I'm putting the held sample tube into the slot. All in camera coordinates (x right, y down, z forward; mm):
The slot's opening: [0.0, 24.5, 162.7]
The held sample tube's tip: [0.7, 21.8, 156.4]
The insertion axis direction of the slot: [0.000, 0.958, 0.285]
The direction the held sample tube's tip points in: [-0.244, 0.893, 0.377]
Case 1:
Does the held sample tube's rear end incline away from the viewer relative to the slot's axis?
no
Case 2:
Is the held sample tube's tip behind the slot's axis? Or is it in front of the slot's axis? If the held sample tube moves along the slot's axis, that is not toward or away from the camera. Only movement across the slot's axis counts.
in front
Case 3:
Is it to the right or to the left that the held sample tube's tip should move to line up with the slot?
left
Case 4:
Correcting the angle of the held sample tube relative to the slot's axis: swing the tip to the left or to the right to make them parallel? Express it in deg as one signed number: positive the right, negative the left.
14.2
